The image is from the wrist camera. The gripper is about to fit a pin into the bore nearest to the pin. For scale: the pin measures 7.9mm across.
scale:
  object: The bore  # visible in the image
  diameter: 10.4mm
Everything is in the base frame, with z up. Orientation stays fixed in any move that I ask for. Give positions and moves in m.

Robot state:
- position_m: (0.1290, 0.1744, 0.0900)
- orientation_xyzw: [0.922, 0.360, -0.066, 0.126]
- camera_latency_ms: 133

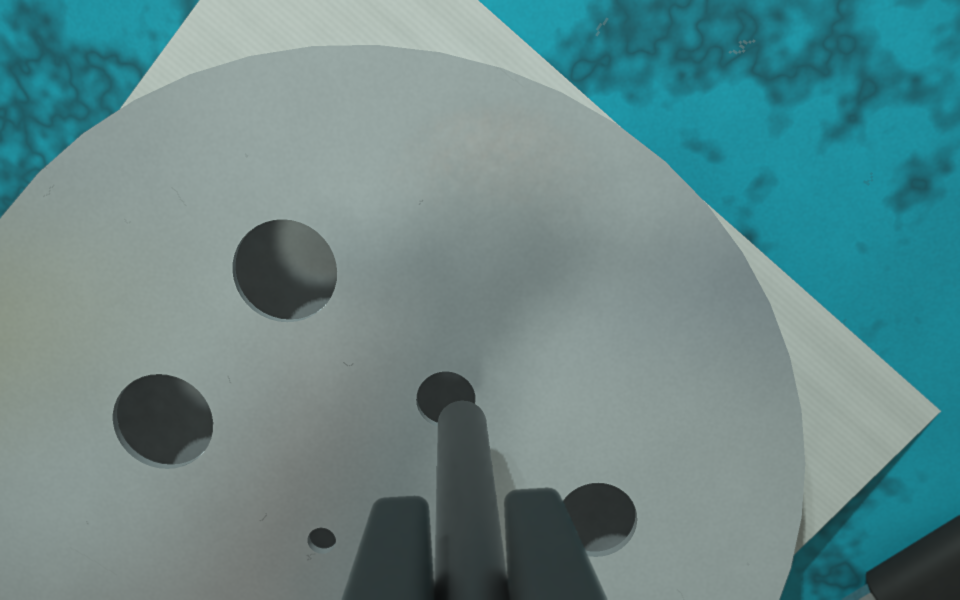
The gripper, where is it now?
(0.1290, 0.1744, 0.0900)
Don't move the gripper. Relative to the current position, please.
(0.0000, 0.0000, 0.0000)
